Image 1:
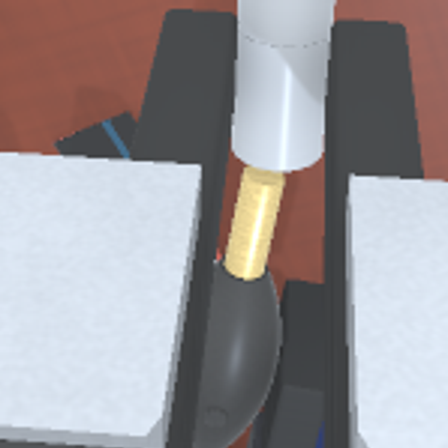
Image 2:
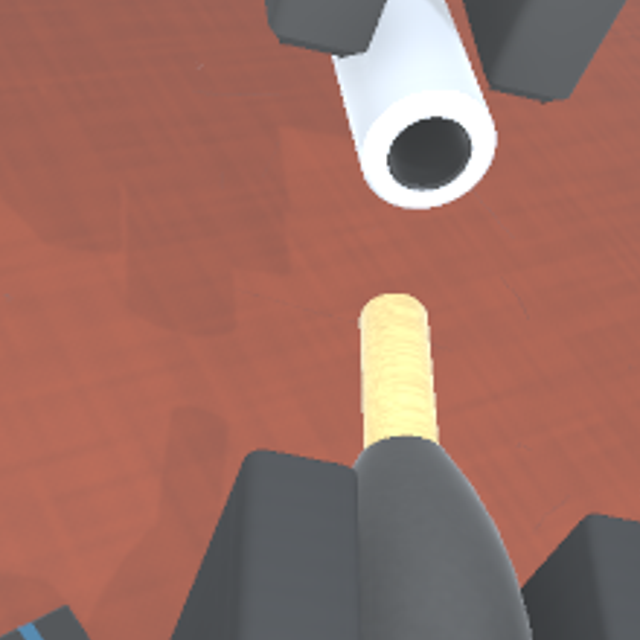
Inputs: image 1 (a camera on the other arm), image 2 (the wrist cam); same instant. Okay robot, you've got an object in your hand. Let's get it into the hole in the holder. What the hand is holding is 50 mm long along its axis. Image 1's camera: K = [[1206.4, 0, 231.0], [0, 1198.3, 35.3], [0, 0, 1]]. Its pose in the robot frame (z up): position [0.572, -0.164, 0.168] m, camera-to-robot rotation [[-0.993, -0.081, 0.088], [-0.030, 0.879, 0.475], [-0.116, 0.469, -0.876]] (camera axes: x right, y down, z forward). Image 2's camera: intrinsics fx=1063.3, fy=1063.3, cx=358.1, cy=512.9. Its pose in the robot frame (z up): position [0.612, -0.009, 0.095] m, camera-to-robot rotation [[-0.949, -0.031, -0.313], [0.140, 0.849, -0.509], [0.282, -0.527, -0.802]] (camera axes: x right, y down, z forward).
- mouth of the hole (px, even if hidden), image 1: (276, 150)
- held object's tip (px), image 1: (264, 173)
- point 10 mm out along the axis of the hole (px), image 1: (272, 217)
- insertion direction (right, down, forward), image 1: [0.04, -0.91, -0.40]
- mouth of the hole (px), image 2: (429, 155)
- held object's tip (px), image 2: (393, 317)
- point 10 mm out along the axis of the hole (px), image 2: (455, 232)
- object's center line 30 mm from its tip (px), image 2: (412, 624)
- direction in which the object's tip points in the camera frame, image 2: [-0.02, -0.81, 0.58]
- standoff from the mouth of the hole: 9.4 mm
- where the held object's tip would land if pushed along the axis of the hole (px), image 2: (374, 244)
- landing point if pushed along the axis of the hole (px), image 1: (268, 113)
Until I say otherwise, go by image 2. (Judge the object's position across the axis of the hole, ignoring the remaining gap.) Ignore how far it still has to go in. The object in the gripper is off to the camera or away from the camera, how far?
Away from the camera, 7.4 mm.
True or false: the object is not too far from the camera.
False
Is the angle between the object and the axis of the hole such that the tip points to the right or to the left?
right
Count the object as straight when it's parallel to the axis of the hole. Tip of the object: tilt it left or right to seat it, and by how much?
Left by 8°
